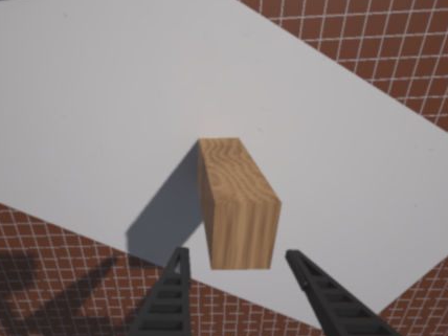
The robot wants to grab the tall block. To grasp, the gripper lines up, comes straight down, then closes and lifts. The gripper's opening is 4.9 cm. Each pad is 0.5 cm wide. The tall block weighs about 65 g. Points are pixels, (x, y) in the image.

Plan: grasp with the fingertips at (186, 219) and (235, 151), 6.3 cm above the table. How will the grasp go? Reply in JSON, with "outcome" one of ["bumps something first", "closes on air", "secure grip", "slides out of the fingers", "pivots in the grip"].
{"outcome": "slides out of the fingers"}
